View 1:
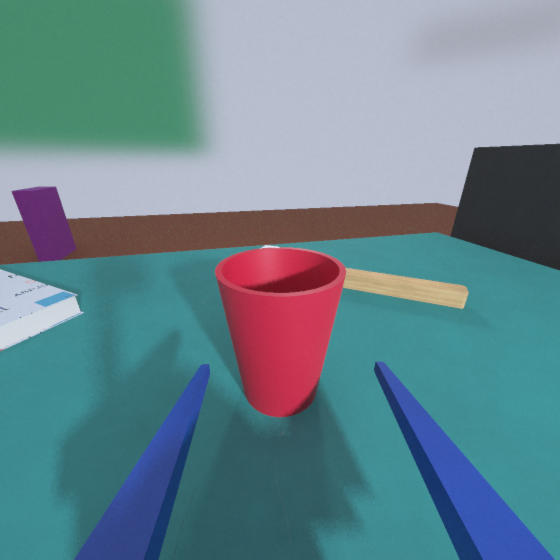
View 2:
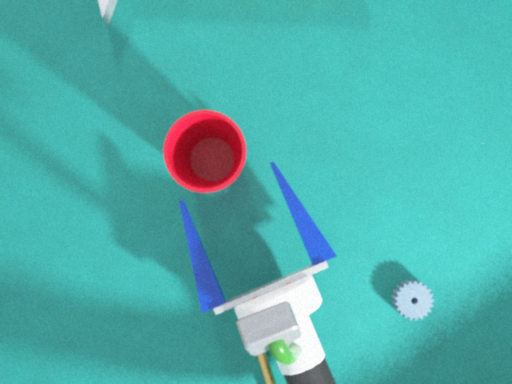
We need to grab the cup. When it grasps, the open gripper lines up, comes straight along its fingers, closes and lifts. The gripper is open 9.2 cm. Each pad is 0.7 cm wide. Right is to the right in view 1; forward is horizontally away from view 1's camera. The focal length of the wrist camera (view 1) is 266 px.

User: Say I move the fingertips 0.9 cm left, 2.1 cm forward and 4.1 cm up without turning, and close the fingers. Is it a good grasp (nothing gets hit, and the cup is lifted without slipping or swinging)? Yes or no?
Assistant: Yes

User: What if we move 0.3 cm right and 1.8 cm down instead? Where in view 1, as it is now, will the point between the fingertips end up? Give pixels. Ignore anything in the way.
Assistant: [298, 391]

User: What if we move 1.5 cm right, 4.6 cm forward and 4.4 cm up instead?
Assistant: [314, 263]

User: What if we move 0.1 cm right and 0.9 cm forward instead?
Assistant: [294, 356]
